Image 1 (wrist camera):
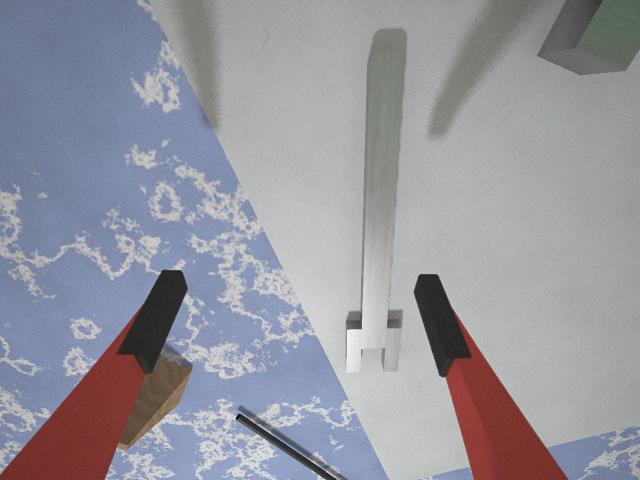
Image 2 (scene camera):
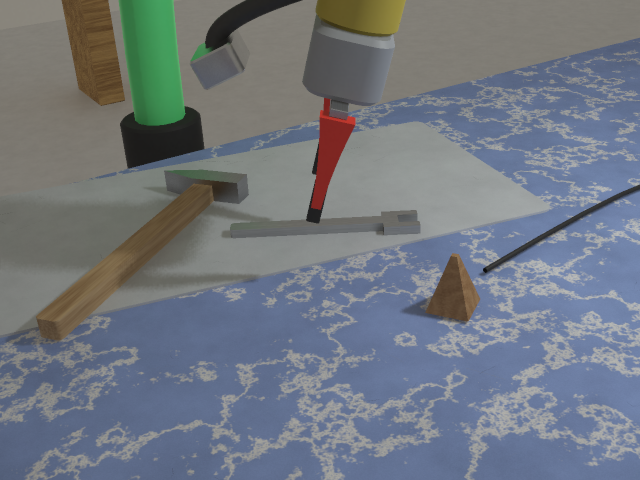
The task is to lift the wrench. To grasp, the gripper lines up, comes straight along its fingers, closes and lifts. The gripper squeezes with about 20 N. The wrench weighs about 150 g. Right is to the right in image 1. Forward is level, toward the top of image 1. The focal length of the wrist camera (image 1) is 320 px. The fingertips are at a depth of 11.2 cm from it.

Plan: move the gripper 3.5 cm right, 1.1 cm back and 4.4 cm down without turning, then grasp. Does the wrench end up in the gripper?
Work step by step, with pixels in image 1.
Open fingertips: [296, 252] and [459, 255]
Their height above the table: 0.5 cm
Way in: clear.
The fingers overlap it by 0.4 cm from their tips.
Width at the pads: 1.2 cm
Once gripped, the pads press on it head-on.
Weight: about 150 g
Center of mass: [376, 255]
The pads can hold that.
Answer: Yes.

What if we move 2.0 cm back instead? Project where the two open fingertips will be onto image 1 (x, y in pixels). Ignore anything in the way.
[194, 325] and [409, 328]

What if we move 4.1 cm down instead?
[218, 234] and [390, 237]

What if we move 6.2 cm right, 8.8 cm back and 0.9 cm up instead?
[355, 467] and [538, 468]

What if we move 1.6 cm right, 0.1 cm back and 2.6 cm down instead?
[247, 250] and [435, 253]

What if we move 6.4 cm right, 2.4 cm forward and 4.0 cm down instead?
[360, 183] and [542, 187]

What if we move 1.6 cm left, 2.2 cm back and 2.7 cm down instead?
[180, 291] and [357, 293]

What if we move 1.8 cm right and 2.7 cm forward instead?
[230, 204] and [483, 209]
